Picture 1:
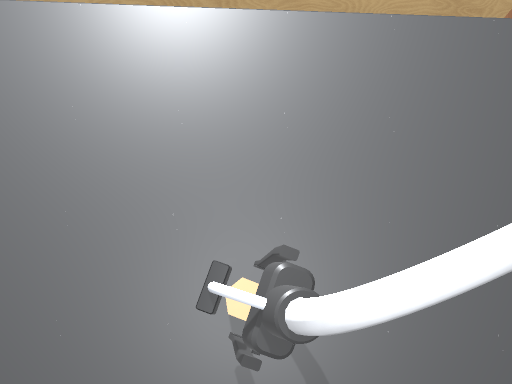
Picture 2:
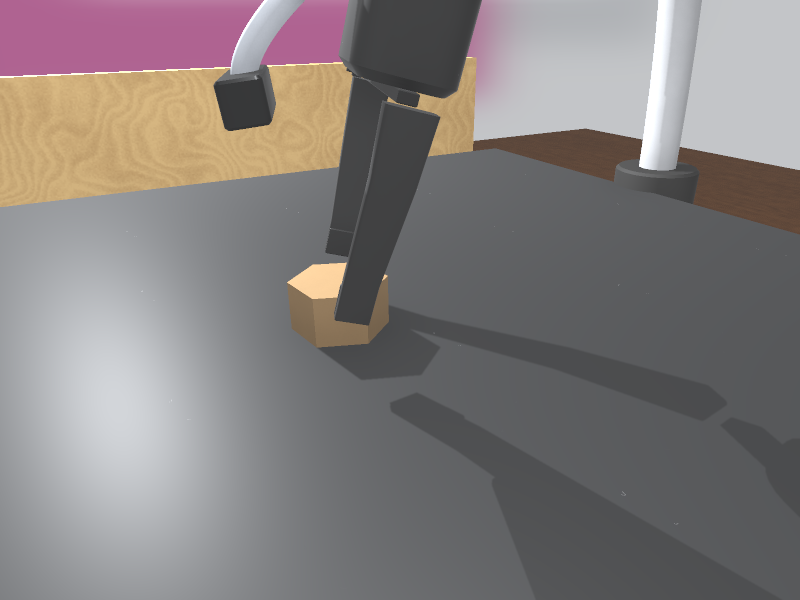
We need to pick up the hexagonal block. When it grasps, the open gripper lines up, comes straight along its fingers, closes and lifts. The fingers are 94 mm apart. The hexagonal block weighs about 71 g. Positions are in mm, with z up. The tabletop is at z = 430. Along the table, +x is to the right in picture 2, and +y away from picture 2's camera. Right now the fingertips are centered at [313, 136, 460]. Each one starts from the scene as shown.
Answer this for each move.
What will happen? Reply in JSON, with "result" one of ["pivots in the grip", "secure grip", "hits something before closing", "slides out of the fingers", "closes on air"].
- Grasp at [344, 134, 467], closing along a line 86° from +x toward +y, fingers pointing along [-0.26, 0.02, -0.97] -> {"result": "closes on air"}
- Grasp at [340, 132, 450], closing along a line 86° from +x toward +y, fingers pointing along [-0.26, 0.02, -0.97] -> {"result": "slides out of the fingers"}
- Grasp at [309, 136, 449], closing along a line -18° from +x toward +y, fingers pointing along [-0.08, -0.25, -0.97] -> {"result": "secure grip"}
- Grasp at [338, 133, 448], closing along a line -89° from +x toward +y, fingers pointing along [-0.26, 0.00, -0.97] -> {"result": "slides out of the fingers"}
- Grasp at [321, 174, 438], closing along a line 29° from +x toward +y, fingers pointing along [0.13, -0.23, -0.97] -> {"result": "hits something before closing"}
